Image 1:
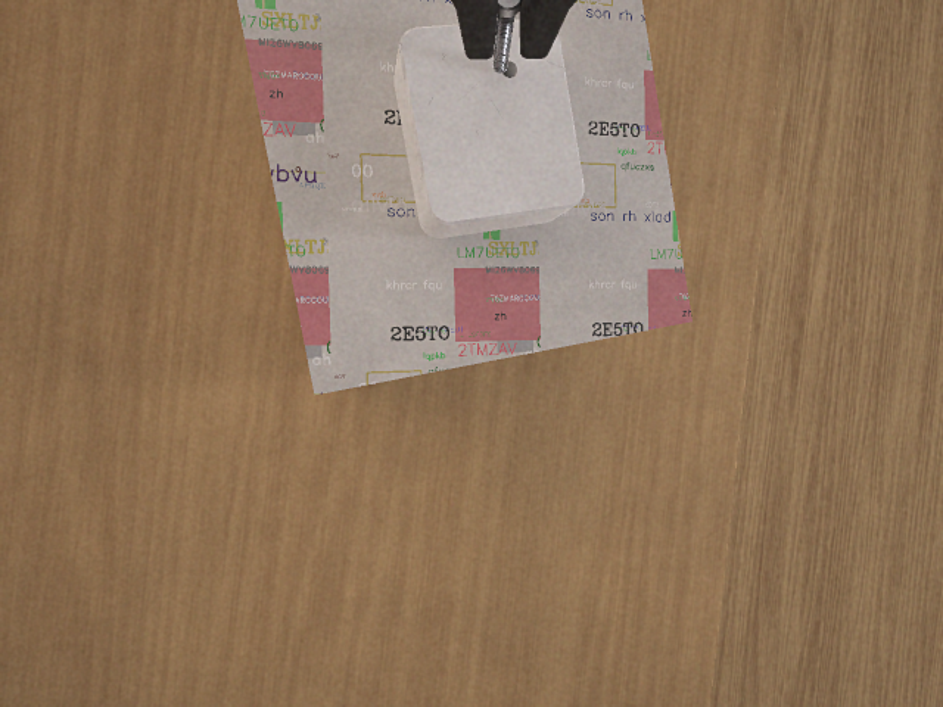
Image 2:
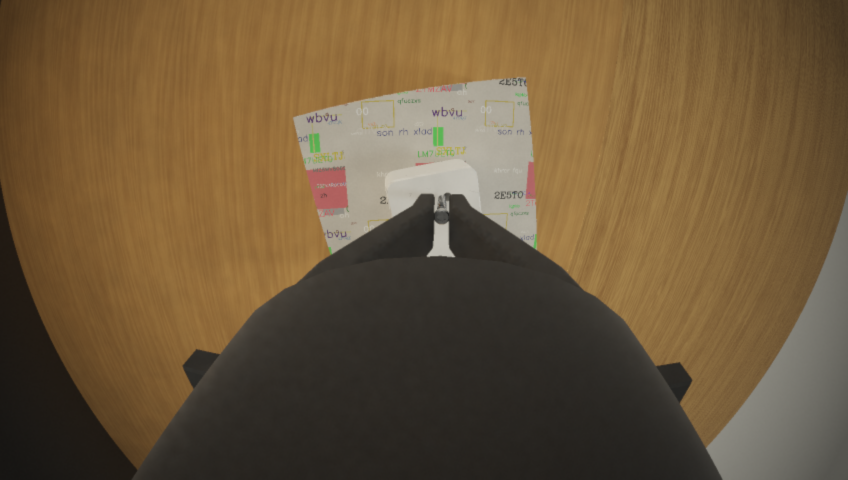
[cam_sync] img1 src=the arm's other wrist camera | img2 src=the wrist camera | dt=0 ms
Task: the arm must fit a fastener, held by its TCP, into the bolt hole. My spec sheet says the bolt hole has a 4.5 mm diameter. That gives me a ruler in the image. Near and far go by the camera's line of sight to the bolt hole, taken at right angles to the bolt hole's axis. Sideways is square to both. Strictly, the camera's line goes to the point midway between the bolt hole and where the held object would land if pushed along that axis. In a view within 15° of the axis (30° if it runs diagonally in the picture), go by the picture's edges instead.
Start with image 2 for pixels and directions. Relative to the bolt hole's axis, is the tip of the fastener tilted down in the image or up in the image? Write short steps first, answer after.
Tip at (441, 198)
20 mm back along its center line: (441, 211)
If it were straight, that would be at (450, 212)
The difference has a component of 1.8 px up in the image
At about 2.24 px/mm, that's 1.8 / 2.24 = 0.8 mm
Its tail end leans asin(0.8 / 20) = 2° that way, so its tip points down in the image
Final answer: Down
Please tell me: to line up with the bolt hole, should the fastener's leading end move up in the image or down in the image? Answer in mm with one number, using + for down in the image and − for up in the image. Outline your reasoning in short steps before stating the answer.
Tip at (441, 198), bolt hole at (447, 196)
Gap along the axis ≈ 1.6 mm
Pushed straight in, it lands at (441, 197)
Its miss has a component of 0.5 px down in the image
Scale that way ≈ 1.98 px/mm
Offset = 0.5 / 1.98 = 0.3 mm
Final answer: -0.3
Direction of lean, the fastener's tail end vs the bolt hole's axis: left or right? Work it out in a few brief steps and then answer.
Tip at (441, 198)
20 mm back along its center line: (441, 211)
If it were straight, that would be at (450, 212)
The difference has a component of 8.8 px left
At about 2.33 px/mm, that's 8.8 / 2.33 = 3.8 mm
Its tail end leans asin(3.8 / 20) = 11° that way, so its tip points right
Final answer: Left
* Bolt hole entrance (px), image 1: (509, 69)
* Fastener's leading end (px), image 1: (500, 66)
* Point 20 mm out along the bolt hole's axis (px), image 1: (531, 28)
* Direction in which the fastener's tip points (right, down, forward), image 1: [-0.01, 0.02, 1.00]
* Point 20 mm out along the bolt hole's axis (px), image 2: (456, 210)
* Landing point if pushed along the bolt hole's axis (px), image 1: (498, 69)
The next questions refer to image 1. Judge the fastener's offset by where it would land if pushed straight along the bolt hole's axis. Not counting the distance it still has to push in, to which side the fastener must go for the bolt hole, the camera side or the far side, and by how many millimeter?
To the far side, 1.7 mm.
